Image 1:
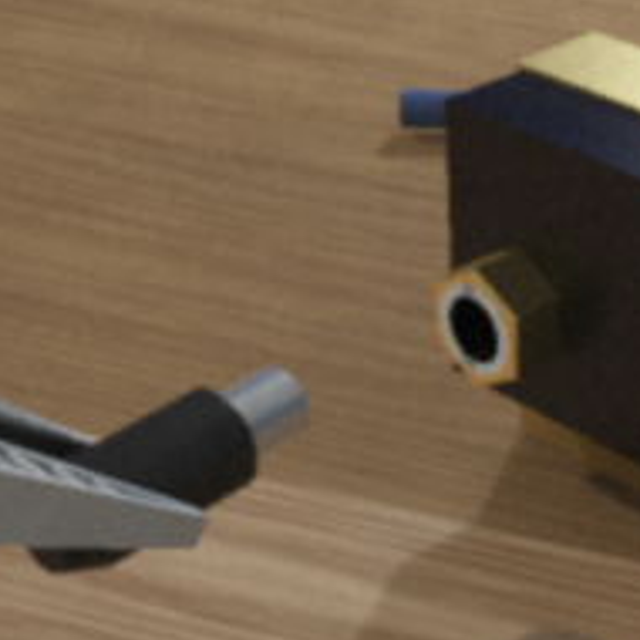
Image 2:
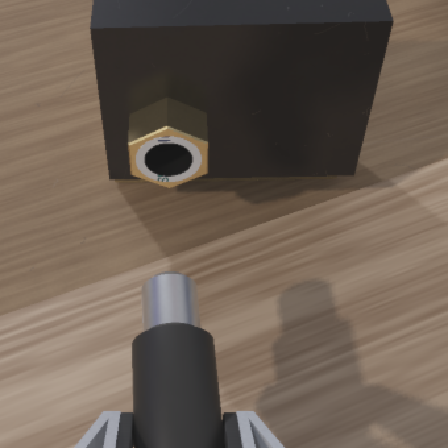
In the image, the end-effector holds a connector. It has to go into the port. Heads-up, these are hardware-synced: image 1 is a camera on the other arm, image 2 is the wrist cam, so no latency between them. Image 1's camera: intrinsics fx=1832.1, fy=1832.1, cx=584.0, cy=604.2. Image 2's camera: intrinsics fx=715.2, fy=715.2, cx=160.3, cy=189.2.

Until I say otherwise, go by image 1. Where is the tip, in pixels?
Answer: (292, 396)
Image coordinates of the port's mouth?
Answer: (473, 330)
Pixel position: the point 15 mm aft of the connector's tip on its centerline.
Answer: (215, 440)
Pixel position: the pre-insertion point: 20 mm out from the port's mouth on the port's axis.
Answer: (381, 374)
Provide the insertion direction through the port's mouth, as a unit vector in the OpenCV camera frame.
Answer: [0.68, -0.44, 0.58]
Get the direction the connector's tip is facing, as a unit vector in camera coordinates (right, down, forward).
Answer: [0.64, -0.49, 0.59]
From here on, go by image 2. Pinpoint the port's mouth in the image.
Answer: (168, 159)
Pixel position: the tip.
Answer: (168, 281)
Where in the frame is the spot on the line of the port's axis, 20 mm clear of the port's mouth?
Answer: (168, 224)
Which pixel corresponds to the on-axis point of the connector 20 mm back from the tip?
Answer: (174, 373)
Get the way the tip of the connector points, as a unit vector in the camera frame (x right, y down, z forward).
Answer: [-0.05, -0.78, 0.63]
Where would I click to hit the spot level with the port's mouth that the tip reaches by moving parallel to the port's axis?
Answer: (168, 149)
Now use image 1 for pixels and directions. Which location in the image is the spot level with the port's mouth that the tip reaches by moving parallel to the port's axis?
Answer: (473, 309)
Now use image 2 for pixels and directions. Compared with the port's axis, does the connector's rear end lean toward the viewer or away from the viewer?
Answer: Away
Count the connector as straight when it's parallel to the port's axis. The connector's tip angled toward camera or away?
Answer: toward
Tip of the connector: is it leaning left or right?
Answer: Left.
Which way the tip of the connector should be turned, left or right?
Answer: It should be turned to the right.
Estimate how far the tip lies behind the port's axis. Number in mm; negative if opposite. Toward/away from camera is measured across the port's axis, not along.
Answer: -3.8
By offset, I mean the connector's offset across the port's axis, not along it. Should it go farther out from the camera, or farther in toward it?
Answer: Farther out from the camera, 3.8 mm.
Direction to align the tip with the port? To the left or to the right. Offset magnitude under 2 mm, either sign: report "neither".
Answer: neither
